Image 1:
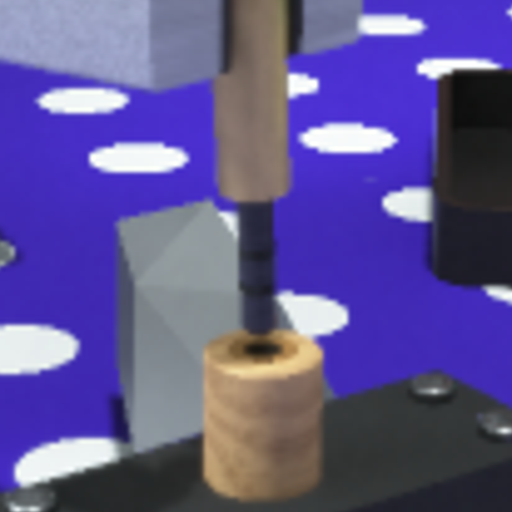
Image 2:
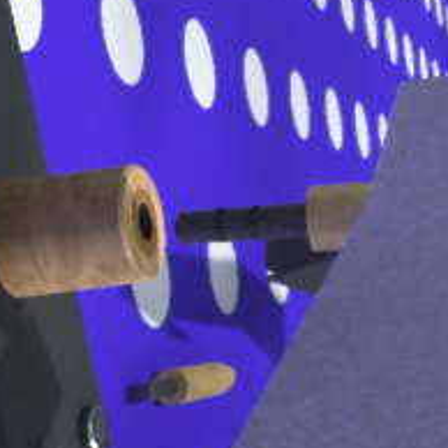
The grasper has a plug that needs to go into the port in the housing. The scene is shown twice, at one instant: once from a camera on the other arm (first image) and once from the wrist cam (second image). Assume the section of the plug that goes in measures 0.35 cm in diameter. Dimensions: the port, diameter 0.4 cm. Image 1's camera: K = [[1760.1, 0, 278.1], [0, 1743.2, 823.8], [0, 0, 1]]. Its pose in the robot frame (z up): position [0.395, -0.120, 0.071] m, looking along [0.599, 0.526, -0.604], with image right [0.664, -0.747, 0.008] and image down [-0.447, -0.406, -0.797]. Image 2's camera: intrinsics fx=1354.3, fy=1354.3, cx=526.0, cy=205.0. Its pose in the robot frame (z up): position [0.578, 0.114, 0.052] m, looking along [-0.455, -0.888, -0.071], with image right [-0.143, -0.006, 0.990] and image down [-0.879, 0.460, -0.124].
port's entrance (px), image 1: (262, 349)
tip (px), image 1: (259, 330)
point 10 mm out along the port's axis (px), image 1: (263, 250)
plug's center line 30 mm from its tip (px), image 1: (246, 6)
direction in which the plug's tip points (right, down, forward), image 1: [0.03, 0.77, 0.64]
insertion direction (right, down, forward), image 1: [-0.01, 0.80, 0.60]
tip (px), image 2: (177, 228)
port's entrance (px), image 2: (144, 222)
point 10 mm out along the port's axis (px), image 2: (240, 210)
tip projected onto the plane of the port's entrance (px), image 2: (152, 231)
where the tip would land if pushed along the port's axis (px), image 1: (259, 357)
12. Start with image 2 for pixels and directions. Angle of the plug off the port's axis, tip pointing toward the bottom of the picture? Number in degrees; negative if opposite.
-3
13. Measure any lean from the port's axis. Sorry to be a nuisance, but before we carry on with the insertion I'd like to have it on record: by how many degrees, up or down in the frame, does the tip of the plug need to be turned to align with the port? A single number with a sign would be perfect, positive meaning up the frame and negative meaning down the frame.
-3°
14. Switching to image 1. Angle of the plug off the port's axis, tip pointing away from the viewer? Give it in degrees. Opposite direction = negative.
3
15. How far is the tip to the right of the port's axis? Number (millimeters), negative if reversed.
0
